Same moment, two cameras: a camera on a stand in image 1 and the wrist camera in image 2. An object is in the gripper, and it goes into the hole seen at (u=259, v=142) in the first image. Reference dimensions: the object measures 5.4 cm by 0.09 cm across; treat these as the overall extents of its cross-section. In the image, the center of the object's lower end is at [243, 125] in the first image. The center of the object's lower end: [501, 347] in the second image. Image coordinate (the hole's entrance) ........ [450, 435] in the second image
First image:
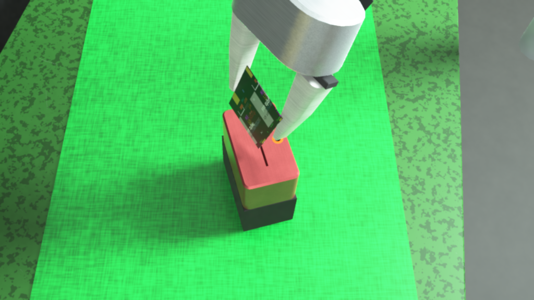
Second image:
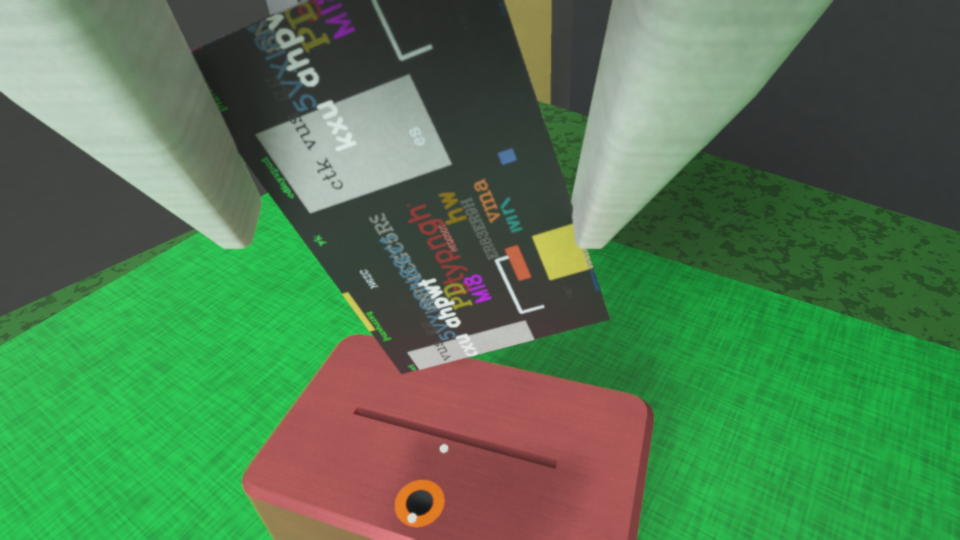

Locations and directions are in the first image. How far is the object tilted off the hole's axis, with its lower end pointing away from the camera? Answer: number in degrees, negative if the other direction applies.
13

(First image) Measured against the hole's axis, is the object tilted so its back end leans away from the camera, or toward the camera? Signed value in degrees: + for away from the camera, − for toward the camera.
-13

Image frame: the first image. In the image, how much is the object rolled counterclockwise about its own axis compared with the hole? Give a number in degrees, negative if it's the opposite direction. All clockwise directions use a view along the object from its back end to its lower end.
20

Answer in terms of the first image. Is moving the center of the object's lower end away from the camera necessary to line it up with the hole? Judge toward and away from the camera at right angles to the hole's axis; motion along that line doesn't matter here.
no

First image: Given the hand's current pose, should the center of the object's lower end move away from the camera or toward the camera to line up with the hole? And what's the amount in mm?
5.7 mm toward

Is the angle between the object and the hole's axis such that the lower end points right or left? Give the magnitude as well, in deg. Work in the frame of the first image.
12° left
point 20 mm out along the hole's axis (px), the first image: [260, 132]
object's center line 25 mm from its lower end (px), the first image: [249, 117]
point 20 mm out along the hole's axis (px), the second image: [441, 384]
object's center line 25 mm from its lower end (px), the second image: [463, 275]
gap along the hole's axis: 21.4 mm
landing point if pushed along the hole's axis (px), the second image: [504, 402]
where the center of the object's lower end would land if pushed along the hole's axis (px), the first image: [243, 137]

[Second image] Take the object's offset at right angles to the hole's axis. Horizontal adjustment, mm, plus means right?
-15.2 mm
